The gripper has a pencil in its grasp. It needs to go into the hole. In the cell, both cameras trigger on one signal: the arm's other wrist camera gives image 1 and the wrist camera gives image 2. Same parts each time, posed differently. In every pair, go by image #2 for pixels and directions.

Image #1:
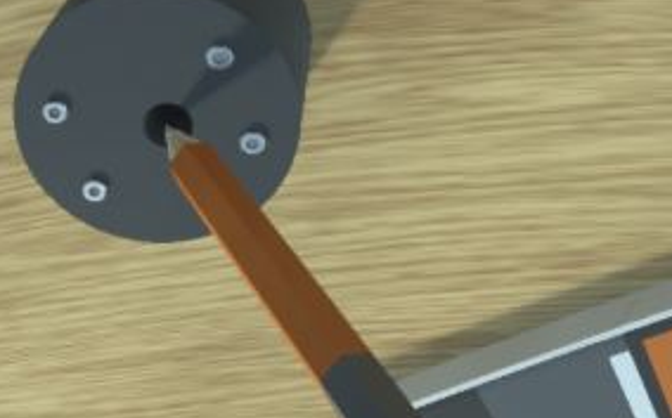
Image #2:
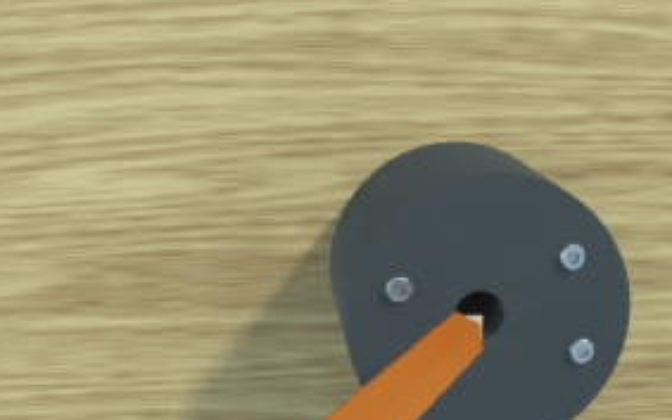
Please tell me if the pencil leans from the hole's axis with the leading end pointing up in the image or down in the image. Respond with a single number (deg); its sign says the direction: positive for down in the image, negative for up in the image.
+3.1
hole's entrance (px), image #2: [479, 315]
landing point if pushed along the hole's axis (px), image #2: [478, 316]
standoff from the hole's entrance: 1.0 mm

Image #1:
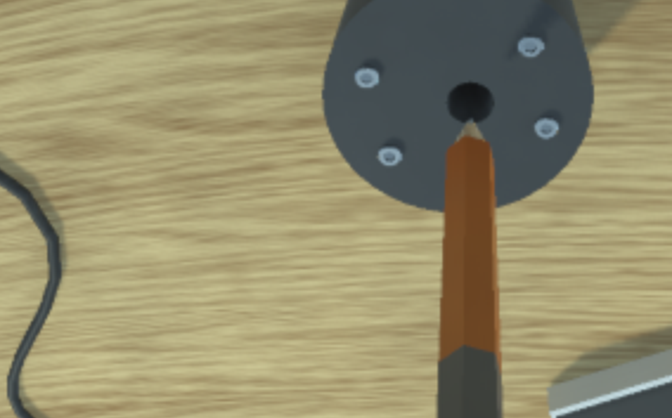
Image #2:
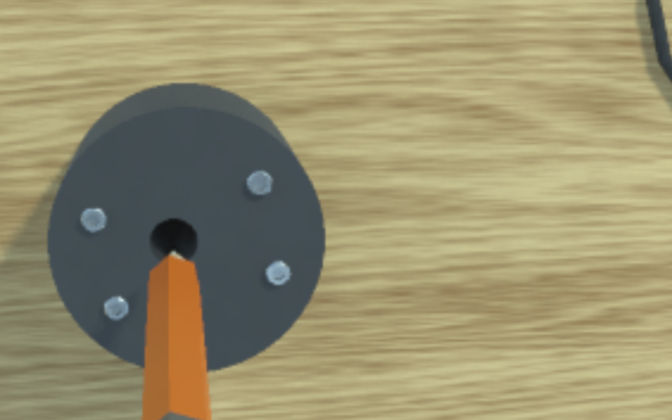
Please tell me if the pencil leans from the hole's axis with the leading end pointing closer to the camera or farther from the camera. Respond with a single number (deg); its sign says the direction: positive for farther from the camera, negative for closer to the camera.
0.0
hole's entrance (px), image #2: [173, 242]
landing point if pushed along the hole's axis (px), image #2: [173, 242]
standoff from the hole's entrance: 8.0 mm
